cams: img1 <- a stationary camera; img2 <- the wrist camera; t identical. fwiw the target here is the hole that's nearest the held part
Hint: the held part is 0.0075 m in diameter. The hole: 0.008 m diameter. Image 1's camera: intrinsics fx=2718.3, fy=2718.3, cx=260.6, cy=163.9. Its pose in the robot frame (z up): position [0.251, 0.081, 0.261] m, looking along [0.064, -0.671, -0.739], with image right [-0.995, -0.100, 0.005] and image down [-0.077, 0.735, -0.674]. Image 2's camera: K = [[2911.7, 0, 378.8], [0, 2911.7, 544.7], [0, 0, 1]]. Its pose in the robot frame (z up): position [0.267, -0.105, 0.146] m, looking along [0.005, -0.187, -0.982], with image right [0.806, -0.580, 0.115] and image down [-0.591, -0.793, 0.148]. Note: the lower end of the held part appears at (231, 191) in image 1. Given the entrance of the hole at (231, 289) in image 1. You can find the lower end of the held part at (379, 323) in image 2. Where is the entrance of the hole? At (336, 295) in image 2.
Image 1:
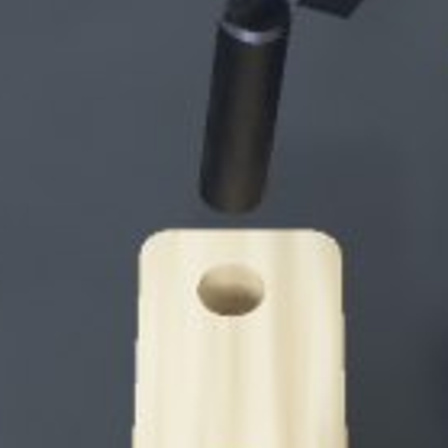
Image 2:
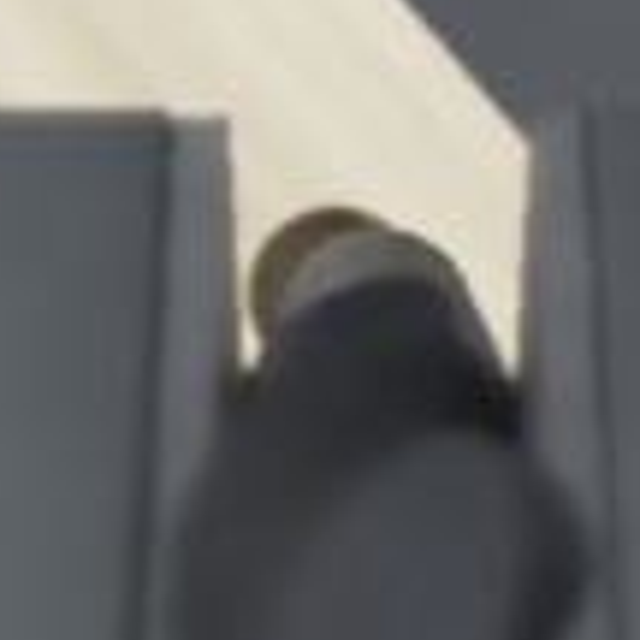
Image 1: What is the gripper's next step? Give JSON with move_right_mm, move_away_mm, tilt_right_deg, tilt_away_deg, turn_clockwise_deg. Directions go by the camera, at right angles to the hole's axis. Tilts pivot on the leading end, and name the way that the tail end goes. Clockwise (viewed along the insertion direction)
{"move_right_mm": 0.0, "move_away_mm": 0.1, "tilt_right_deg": -5, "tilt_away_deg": 4, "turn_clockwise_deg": 0}
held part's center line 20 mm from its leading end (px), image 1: (247, 77)
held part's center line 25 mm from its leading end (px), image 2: (379, 386)
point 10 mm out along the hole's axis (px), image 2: (360, 311)
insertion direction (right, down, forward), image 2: [-0.12, -0.15, 0.98]
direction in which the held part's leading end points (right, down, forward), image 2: [0.00, -0.15, 0.99]
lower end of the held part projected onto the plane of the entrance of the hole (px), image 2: (334, 295)
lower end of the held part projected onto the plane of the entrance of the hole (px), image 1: (231, 290)
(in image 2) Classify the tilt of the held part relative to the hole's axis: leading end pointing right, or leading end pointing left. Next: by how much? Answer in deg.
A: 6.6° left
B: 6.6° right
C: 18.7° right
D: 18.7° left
B
